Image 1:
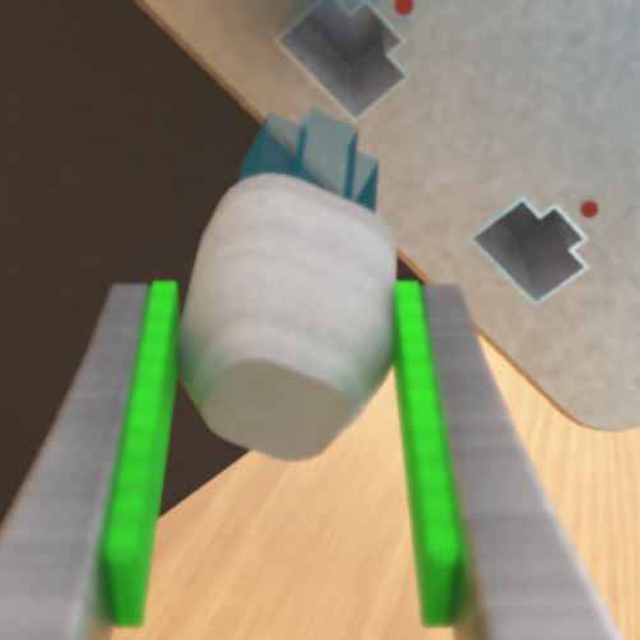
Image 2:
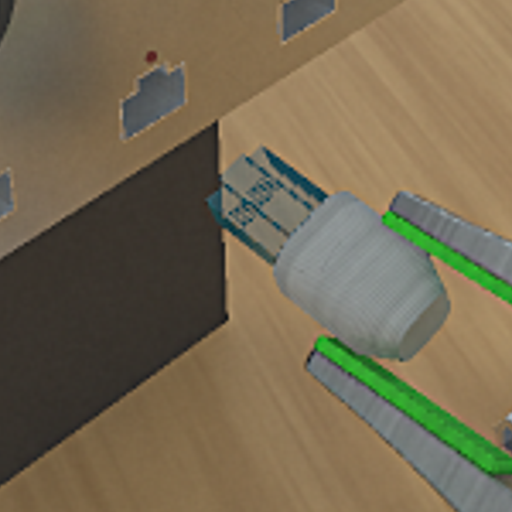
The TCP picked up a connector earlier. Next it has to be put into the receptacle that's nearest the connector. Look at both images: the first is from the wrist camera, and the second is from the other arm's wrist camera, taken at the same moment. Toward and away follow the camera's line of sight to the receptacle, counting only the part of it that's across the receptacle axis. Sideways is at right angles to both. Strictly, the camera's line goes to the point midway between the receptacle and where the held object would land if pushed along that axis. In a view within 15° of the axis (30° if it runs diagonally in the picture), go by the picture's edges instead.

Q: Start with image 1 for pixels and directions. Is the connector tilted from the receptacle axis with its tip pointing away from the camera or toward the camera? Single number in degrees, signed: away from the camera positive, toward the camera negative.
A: -5
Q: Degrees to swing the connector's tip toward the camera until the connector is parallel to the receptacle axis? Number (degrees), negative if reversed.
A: -5
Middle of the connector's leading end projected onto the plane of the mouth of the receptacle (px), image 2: [155, 127]
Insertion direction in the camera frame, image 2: [-0.69, -0.40, 0.60]
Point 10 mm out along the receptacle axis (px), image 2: [199, 132]
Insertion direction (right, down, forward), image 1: [0.00, -0.57, 0.82]
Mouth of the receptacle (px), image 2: [153, 102]
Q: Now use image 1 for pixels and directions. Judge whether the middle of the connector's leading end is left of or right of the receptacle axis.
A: Left
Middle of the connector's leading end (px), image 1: [310, 161]
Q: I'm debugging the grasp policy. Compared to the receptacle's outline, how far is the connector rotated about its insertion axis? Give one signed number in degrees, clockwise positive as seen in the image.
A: -22°
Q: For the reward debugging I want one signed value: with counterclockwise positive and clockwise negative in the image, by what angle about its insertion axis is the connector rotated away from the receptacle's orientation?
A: 22°
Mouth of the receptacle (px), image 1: [342, 58]
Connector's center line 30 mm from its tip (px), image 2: [393, 303]
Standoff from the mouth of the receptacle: 18.0 mm
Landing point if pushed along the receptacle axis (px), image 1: [308, 86]
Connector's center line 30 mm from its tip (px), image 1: [281, 362]
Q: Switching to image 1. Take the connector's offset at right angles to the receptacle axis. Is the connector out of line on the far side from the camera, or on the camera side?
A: On the far side from the camera, 3.0 mm.
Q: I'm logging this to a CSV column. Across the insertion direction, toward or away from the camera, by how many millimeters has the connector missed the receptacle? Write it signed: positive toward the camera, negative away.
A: -3.0
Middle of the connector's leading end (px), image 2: [238, 182]
